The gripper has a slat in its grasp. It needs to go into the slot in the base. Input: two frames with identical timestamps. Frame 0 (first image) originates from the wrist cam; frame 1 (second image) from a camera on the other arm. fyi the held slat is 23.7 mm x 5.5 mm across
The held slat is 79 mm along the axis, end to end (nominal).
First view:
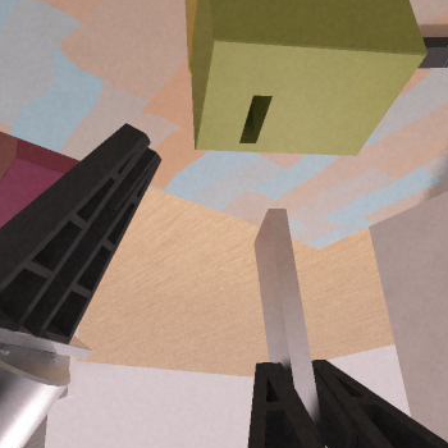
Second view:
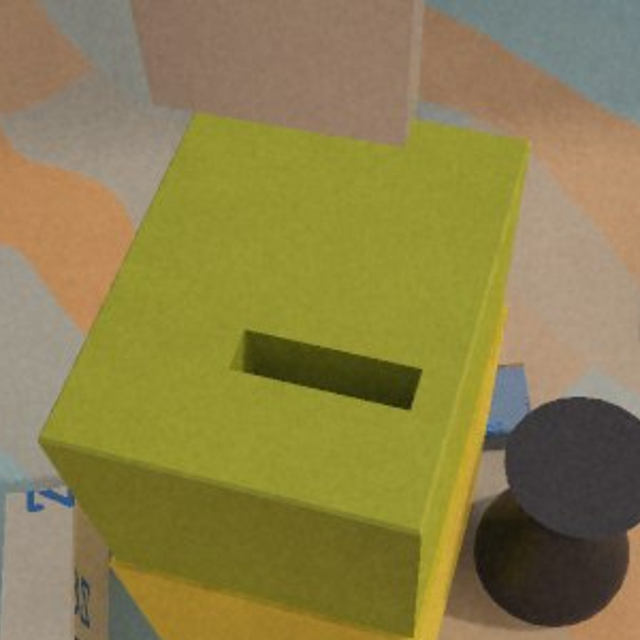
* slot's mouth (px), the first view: (254, 121)
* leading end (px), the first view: (268, 226)
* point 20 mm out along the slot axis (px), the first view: (260, 167)
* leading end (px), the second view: (285, 106)
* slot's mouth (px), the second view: (325, 369)
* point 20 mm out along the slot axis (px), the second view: (315, 272)
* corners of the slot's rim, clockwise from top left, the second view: (244, 329), (422, 369), (410, 410), (228, 369)
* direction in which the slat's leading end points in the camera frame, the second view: [-0.01, 0.45, 0.89]
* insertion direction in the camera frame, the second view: [0.03, 0.43, 0.90]
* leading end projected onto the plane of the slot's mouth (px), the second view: (316, 366)
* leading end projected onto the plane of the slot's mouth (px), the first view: (255, 118)
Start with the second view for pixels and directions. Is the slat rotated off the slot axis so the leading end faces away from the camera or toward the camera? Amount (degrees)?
toward, 1°
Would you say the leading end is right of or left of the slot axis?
left
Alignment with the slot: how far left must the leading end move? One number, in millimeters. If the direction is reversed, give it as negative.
-1
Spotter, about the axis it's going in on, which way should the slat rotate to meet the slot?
Clockwise
